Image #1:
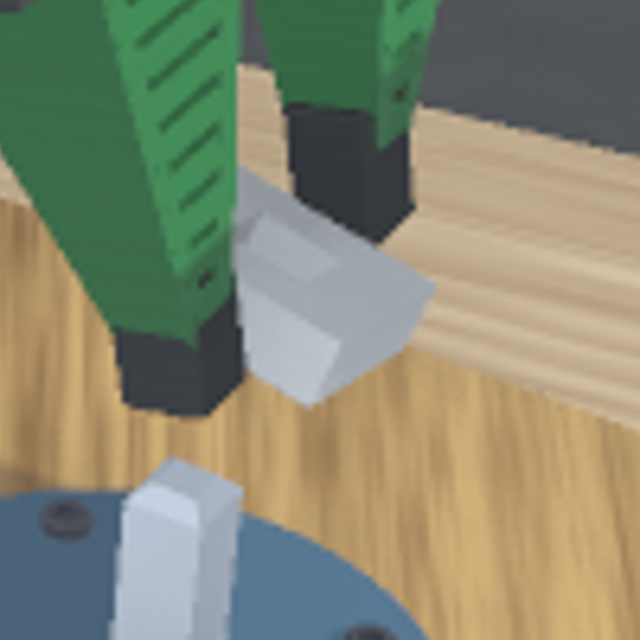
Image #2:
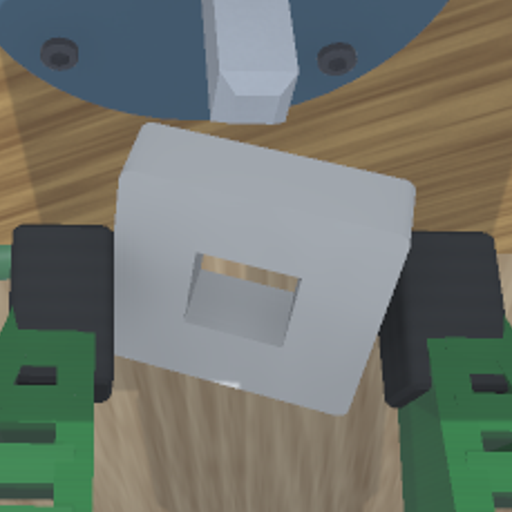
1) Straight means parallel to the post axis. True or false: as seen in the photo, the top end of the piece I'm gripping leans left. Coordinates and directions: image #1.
False
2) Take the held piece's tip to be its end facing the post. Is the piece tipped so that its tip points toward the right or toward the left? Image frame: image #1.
Its tip points toward the left.
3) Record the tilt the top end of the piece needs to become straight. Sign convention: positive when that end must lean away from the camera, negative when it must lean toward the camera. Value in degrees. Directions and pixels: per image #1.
-10.2°
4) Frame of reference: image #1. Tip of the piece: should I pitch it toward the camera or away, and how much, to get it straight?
Away, 10.2°
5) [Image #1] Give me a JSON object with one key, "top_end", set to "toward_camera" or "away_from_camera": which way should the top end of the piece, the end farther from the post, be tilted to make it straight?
{"top_end": "toward_camera"}
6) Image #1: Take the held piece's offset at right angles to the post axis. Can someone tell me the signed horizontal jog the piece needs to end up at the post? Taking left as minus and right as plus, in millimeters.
-4.9 mm
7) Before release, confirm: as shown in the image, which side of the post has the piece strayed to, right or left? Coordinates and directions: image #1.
Right
